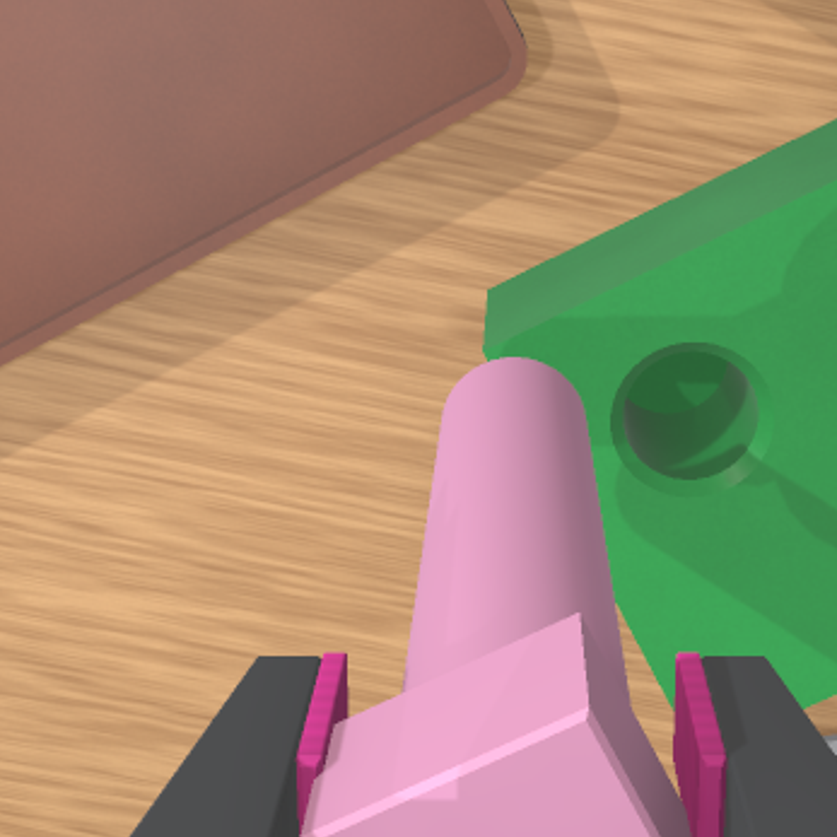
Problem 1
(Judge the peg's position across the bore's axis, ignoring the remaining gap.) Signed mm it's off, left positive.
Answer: 24.3 mm

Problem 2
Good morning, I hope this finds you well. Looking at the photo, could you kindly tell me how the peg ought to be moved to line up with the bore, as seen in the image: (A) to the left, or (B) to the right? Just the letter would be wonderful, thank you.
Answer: B

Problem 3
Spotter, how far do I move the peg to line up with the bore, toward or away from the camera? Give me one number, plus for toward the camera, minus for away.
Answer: -11.0 mm
